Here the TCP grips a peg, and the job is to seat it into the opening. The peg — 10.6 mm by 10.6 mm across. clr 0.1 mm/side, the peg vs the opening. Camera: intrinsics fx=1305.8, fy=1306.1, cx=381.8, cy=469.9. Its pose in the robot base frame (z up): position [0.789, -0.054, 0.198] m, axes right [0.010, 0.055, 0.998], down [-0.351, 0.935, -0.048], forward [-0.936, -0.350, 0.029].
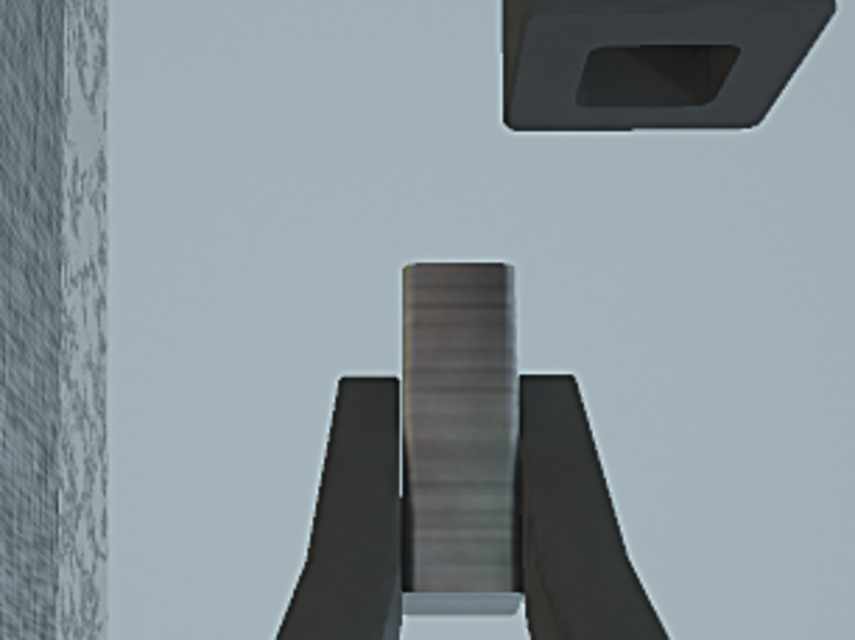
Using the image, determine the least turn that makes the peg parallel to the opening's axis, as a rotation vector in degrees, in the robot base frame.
[1, 1, 10]

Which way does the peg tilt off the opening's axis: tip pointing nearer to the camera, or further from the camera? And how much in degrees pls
further, 10°

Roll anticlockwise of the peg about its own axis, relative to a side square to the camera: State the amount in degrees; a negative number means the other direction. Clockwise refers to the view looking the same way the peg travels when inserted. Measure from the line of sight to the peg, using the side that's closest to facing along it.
-3

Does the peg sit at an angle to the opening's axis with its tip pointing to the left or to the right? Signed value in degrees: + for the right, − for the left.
-1

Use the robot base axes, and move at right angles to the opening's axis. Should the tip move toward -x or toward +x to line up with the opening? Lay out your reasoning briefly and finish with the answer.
Move to the right ≈ 16.8 mm, along [0.13, 0.08, 0.99]
Move further from the camera ≈ -28.2 mm, along [-0.96, -0.22, 0.15]
x: 16.8 × 0.13 + -28.2 × -0.96 = 29.3 mm
Answer: +x

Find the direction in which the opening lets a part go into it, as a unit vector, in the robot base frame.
[0.23, -0.97, 0.05]

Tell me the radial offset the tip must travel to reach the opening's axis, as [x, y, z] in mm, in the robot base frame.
[29.5, 7.5, 12.4]

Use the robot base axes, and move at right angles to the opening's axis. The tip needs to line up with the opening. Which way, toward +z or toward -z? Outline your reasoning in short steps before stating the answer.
Move to the right ≈ 16.8 mm, along [0.13, 0.08, 0.99]
Move further from the camera ≈ -28.2 mm, along [-0.96, -0.22, 0.15]
z: 16.8 × 0.99 + -28.2 × 0.15 = 12.4 mm
Answer: +z

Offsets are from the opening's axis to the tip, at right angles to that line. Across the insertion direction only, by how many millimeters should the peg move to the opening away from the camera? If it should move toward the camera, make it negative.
-28.2 mm

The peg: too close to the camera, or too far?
Too far
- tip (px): (457, 288)
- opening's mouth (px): (653, 77)
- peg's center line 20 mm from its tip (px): (459, 486)
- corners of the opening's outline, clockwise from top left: (590, 46), (745, 43), (710, 106), (571, 108)
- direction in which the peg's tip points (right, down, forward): [0.01, -0.95, 0.30]
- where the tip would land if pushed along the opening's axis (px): (456, 209)
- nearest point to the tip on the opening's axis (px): (657, 179)
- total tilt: 10°
